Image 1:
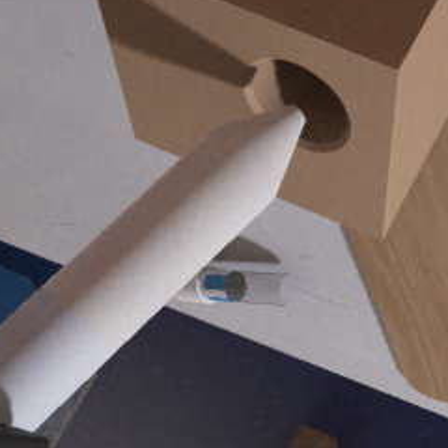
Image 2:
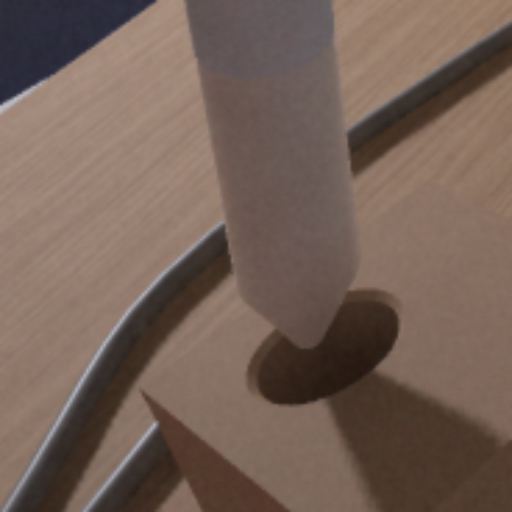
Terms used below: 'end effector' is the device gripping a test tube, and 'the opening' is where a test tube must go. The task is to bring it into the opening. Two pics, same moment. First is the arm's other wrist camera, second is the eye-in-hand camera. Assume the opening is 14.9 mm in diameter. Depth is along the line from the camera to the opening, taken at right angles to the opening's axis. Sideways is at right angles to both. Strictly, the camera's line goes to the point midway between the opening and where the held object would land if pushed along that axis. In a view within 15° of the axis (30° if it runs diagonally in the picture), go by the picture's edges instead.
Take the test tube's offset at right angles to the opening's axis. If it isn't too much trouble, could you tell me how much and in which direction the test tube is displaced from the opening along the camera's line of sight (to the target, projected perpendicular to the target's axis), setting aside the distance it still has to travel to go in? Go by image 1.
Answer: 1.2 mm toward the camera
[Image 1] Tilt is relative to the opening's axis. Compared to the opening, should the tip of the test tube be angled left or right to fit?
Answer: Left.
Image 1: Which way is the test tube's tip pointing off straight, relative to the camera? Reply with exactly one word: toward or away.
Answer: toward
